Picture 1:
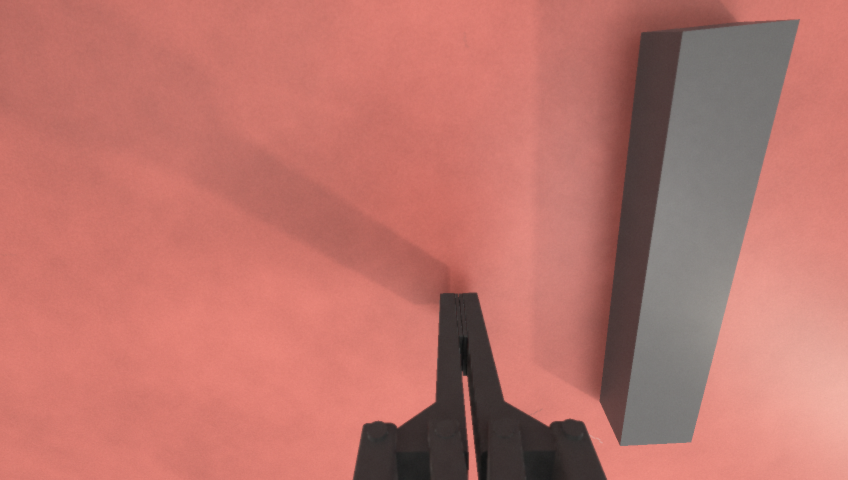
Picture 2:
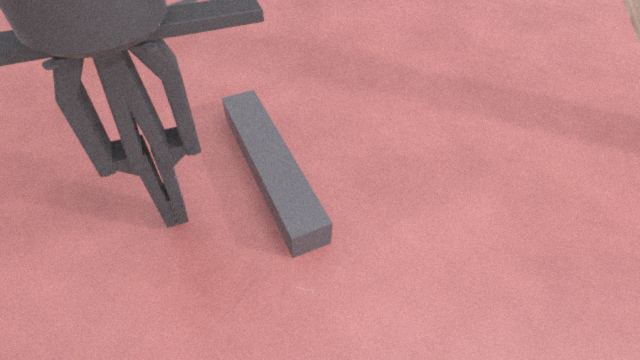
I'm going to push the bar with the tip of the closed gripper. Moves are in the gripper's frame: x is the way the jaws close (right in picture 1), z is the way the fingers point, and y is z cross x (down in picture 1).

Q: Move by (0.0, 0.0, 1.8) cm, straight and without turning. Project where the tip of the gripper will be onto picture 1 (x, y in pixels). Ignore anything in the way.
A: (456, 285)

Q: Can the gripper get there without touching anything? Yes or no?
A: No

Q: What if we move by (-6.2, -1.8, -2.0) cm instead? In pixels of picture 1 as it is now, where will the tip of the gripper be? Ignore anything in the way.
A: (255, 305)
